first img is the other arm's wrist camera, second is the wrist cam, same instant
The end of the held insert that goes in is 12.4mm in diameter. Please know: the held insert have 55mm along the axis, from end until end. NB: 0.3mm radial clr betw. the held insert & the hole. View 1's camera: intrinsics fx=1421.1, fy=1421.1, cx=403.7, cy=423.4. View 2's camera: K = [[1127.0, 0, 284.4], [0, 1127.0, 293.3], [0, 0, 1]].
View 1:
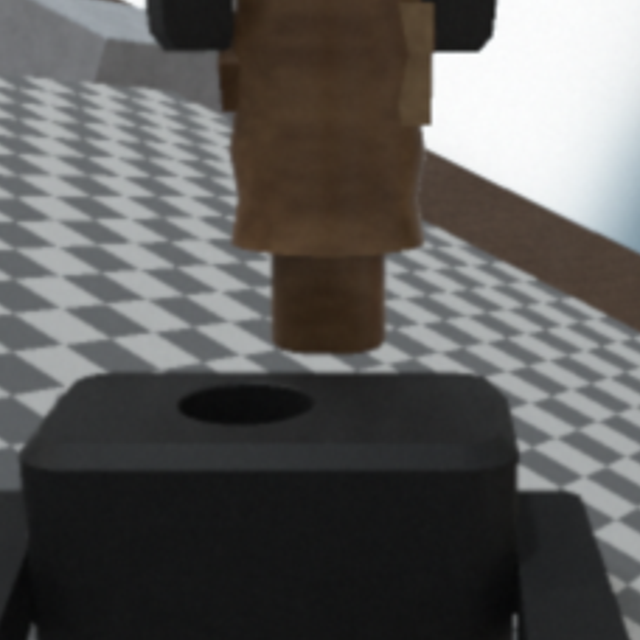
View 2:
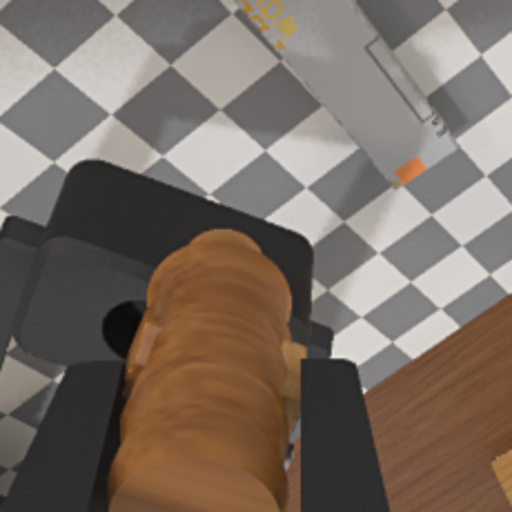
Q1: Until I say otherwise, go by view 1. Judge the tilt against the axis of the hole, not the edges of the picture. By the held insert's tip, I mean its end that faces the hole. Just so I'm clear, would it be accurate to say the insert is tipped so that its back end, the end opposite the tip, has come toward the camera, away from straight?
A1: No

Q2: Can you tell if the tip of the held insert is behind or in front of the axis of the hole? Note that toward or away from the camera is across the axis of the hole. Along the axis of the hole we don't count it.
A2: Behind
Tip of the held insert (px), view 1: (328, 344)
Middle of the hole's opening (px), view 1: (246, 402)
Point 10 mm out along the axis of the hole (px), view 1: (242, 301)
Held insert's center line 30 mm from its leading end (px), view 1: (327, 58)
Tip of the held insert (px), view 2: (223, 262)
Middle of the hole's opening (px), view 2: (142, 333)
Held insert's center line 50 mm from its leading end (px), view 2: (198, 491)
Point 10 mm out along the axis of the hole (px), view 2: (132, 374)
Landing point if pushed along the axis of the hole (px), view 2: (224, 260)
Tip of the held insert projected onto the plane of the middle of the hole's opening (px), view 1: (328, 349)
